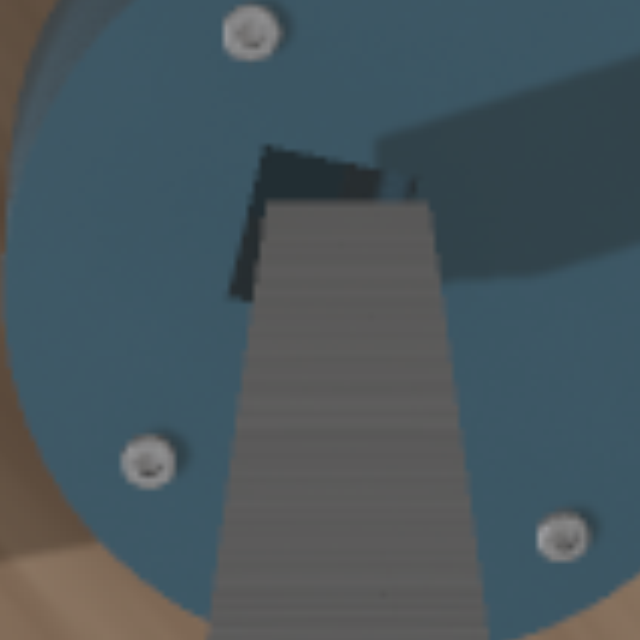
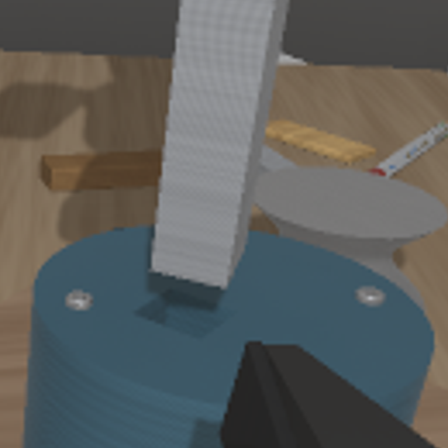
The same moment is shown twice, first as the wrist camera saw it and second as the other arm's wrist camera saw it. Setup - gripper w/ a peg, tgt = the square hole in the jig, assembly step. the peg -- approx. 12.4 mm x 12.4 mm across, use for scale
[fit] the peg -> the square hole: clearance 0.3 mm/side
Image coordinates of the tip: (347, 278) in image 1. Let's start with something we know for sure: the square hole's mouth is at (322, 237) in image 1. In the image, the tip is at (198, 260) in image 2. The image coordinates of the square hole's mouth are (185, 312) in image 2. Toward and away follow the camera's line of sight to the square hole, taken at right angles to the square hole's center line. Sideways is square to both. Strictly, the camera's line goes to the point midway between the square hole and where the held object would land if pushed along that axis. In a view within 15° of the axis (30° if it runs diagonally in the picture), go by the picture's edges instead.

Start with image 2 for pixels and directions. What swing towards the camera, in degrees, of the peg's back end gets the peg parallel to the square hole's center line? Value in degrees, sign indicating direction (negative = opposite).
-8
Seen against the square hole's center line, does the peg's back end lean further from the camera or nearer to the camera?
Nearer
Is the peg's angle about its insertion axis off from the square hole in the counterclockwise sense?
Yes.
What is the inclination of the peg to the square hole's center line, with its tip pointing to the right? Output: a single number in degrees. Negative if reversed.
1
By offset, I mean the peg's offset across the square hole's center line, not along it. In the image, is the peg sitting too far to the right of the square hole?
Yes
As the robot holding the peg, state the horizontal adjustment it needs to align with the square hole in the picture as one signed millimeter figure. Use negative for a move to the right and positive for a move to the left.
+0.8 mm
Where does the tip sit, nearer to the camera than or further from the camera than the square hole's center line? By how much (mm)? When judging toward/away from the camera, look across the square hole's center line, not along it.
0.5 mm further
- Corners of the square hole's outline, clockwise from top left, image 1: (264, 144), (418, 178), (379, 327), (227, 297)
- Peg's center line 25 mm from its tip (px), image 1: (347, 388)
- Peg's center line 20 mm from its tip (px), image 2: (213, 152)
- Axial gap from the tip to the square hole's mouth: 9.9 mm
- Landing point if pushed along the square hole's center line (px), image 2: (190, 311)
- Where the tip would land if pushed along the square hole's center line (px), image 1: (331, 245)
